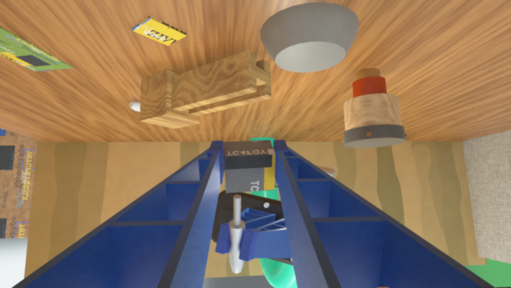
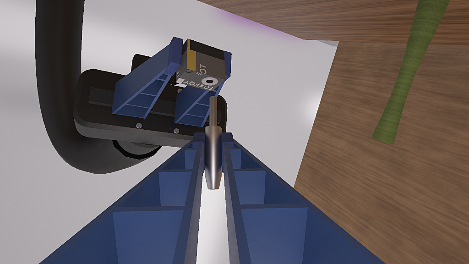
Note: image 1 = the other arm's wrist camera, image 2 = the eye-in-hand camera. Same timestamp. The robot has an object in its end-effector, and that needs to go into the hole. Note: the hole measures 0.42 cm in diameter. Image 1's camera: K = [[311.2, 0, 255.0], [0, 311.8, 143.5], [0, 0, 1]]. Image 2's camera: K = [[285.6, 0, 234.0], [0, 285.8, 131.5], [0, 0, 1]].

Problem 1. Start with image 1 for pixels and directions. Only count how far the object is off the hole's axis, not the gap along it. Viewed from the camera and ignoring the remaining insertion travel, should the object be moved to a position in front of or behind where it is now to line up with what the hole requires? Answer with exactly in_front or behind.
in_front
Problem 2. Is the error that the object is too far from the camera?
Yes
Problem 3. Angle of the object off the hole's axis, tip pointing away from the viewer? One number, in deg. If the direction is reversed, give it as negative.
3
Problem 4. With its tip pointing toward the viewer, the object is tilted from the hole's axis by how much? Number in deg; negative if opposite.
-3
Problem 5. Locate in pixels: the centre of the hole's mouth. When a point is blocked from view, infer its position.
(238, 180)
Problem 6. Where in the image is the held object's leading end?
(237, 195)
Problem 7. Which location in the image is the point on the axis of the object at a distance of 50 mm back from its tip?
(236, 269)
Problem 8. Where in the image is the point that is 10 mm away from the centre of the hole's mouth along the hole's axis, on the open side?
(238, 197)
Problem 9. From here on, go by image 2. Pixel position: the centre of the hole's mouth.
(209, 81)
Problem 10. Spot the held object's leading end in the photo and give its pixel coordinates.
(213, 97)
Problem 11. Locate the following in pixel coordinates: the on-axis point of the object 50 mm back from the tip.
(213, 188)
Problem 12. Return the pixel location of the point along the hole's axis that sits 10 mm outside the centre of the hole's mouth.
(209, 97)
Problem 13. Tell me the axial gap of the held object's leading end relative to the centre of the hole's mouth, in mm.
11.0 mm
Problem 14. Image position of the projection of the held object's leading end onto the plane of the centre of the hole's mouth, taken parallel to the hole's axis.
(213, 79)
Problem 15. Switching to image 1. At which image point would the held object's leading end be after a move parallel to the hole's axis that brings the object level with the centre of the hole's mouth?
(236, 178)
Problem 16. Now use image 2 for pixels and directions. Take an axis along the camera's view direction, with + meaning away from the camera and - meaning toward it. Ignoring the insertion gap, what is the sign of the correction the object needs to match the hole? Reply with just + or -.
+
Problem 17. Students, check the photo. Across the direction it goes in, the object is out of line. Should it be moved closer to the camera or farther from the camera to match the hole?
Farther
